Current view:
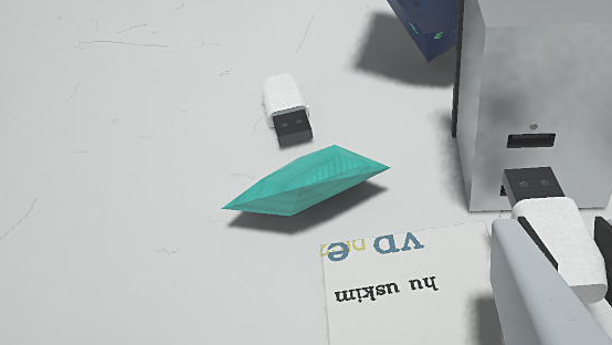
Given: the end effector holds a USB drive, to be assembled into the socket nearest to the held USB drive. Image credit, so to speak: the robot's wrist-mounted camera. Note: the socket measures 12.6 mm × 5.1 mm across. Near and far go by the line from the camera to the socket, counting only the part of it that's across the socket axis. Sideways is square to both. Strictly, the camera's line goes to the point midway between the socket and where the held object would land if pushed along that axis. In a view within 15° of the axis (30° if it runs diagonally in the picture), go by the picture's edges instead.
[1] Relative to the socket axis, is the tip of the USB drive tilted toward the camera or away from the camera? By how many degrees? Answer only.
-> 0°
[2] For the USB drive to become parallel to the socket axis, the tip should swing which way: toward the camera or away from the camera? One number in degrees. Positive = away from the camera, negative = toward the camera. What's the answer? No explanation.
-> 0
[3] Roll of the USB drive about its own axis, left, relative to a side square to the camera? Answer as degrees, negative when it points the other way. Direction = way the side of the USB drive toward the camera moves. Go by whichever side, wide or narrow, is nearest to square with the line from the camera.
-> -25
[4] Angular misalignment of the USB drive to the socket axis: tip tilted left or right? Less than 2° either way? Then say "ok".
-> left
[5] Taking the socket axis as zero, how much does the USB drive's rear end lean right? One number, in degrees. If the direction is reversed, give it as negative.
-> 6
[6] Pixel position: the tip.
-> [525, 173]
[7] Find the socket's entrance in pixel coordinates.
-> [530, 140]
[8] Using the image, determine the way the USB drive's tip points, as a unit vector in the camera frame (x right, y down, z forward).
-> [-0.09, -0.58, 0.81]
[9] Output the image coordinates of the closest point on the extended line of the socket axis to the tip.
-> [541, 173]
